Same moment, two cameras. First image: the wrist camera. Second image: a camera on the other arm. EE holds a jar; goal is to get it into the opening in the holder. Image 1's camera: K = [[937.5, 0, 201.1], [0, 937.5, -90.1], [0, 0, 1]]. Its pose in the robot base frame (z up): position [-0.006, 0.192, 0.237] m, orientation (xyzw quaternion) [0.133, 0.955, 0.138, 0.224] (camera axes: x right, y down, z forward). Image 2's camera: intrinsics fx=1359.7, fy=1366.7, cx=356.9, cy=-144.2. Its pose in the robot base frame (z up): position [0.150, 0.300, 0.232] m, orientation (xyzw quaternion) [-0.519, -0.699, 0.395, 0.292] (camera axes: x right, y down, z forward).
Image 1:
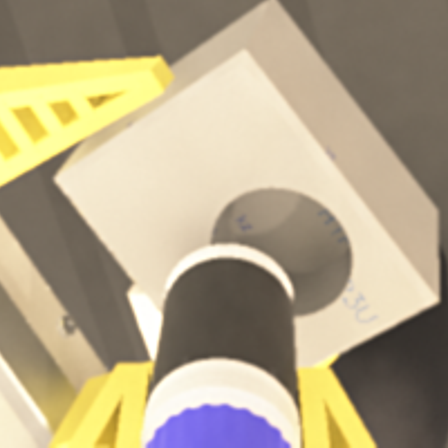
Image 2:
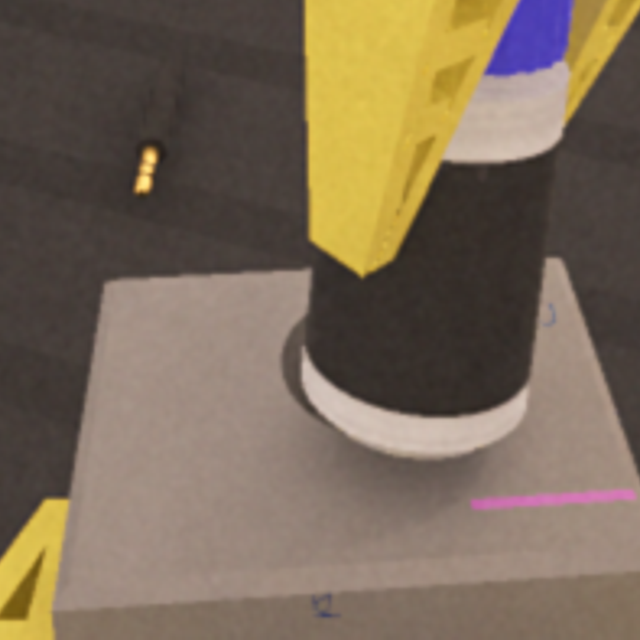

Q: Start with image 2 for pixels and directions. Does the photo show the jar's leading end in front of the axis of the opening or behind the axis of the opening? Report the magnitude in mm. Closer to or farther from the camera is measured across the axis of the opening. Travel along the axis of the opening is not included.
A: 9.9 mm in front
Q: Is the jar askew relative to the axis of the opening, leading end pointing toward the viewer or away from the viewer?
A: Toward
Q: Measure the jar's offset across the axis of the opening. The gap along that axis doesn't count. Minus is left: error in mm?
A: 1.3 mm
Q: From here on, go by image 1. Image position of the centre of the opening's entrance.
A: (280, 253)
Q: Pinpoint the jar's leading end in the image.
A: (229, 294)
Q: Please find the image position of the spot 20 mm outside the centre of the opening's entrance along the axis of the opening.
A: (258, 333)
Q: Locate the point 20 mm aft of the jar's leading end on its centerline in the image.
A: (224, 383)
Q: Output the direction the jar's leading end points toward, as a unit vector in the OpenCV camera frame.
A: [0.07, -0.23, 0.97]
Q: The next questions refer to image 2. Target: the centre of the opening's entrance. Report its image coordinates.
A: (397, 357)
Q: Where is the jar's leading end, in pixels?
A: (411, 401)
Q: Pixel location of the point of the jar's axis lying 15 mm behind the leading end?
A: (429, 248)
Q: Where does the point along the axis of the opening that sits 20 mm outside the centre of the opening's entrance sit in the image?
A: (397, 179)
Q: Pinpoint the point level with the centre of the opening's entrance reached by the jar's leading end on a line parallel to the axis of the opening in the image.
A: (411, 430)
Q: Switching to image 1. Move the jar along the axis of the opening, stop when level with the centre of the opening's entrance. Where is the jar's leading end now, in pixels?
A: (233, 282)
